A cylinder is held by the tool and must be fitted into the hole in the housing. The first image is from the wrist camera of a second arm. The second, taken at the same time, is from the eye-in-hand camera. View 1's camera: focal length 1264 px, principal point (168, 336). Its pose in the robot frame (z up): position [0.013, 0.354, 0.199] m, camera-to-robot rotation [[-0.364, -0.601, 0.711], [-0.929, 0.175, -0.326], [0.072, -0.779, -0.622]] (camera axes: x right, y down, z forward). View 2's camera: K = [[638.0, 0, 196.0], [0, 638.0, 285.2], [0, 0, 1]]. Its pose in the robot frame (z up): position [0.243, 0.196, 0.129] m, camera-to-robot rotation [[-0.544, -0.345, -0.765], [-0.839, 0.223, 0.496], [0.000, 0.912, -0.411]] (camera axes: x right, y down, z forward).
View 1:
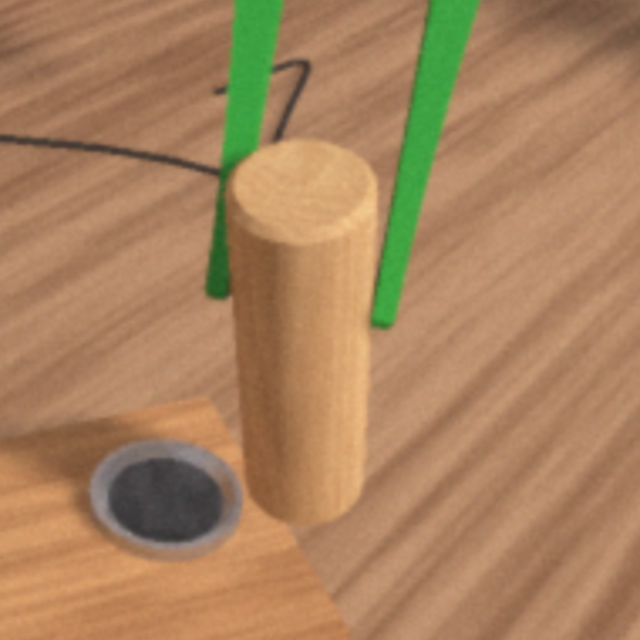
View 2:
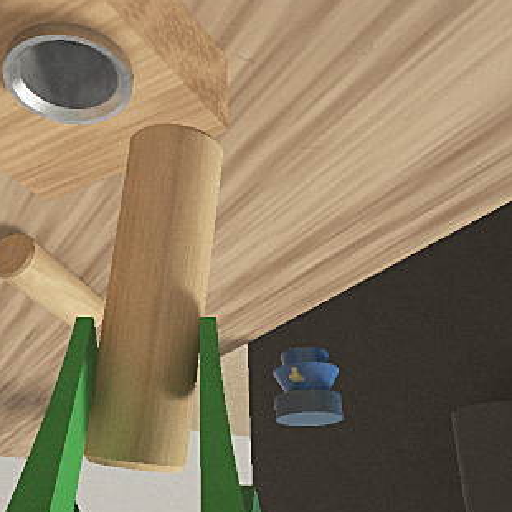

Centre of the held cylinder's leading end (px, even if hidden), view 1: (304, 479)
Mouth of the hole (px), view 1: (166, 491)
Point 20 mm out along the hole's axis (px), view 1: (174, 412)
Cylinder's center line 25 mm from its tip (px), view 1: (303, 390)
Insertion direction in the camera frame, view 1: [-0.07, 0.78, 0.62]
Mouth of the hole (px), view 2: (68, 83)
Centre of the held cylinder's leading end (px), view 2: (177, 142)
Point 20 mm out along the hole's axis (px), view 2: (60, 156)
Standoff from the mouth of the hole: 13.5 mm
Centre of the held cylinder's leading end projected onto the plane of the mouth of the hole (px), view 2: (178, 94)
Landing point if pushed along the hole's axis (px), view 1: (293, 531)
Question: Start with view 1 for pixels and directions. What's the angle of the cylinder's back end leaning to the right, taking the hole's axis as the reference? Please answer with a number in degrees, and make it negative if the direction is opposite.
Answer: -7.5
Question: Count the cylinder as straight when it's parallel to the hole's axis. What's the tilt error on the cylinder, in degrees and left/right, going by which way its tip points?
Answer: 7.5° right
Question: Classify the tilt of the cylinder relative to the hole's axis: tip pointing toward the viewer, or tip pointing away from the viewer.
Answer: Away
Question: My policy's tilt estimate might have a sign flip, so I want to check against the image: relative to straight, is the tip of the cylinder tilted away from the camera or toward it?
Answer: The tip is tilted away from the camera.
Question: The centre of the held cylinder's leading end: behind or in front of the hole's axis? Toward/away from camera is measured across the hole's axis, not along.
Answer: In front
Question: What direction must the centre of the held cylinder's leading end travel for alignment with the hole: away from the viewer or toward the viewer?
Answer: Away
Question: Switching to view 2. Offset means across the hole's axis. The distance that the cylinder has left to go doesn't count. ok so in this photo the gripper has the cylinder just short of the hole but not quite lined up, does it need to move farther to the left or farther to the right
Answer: farther to the left
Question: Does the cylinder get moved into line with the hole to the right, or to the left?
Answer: left
